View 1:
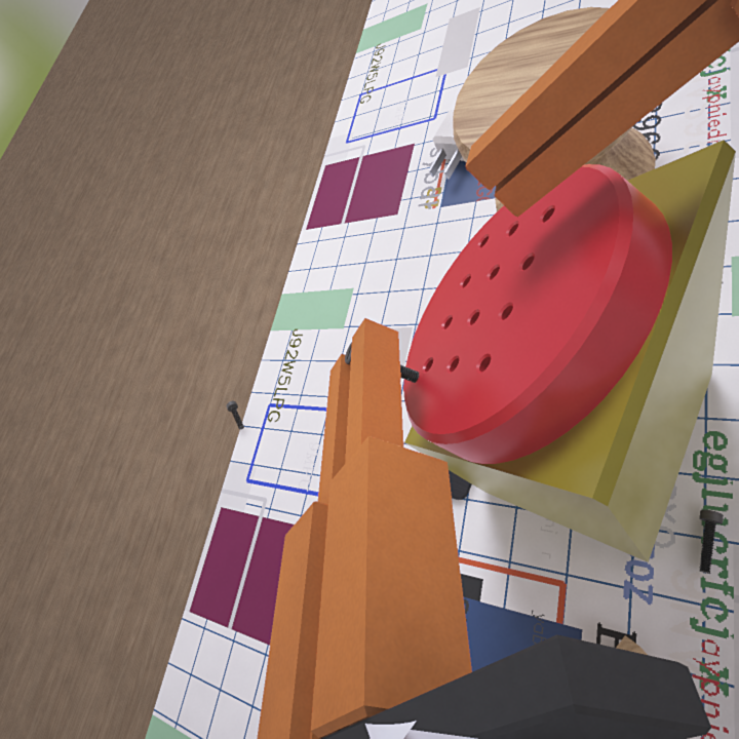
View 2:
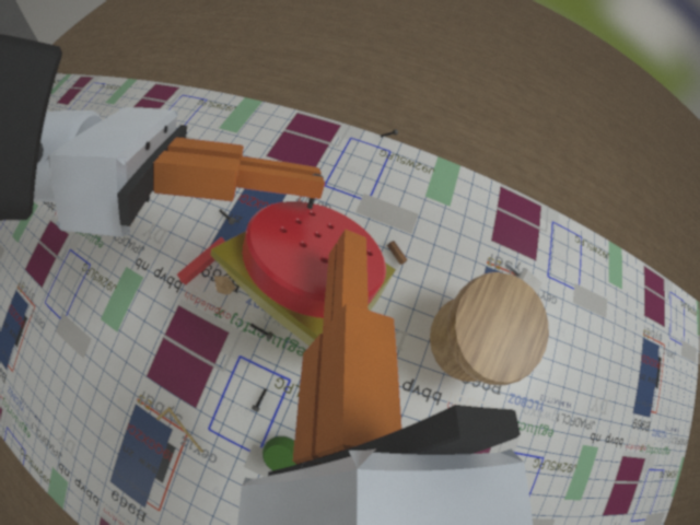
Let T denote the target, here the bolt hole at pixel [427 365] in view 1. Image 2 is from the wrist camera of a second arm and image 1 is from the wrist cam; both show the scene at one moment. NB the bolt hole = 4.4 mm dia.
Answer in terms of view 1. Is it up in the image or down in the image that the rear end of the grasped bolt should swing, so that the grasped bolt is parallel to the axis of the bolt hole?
Up
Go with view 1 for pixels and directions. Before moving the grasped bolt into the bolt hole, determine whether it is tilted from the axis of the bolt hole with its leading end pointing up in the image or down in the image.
Up
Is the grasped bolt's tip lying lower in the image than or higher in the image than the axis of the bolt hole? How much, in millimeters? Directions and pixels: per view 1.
Lower, 5 mm
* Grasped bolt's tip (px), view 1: [416, 377]
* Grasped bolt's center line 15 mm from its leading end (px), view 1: [374, 361]
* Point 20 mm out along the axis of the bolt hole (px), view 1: [374, 334]
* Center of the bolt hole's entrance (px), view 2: [311, 213]
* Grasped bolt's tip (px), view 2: [309, 208]
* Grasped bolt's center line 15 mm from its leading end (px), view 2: [314, 187]
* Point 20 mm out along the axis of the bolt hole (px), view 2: [322, 187]
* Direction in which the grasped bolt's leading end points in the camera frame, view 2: [-0.28, 0.79, 0.54]
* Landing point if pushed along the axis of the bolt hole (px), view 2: [309, 208]
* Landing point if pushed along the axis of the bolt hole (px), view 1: [417, 377]
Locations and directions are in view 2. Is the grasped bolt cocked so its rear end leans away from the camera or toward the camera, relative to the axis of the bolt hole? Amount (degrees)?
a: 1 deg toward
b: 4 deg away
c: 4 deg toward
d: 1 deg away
b
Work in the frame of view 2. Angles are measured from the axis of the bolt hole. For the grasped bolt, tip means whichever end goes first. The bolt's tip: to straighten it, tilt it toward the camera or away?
Away, by 4°.
